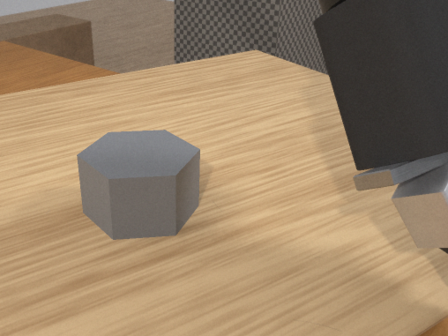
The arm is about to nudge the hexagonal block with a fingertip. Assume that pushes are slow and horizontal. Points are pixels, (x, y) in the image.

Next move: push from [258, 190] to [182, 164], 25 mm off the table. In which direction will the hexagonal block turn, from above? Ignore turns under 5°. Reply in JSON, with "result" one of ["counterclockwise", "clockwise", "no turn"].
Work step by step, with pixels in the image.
In the image, it goes mostly left.
The center of mass is at [140, 181]. Projected to the push's height, it's at [140, 171].
The push's line passes above the center of mass.
Pushing left, above the center of mass, turns it counterclockwise.
Answer: {"result": "counterclockwise"}
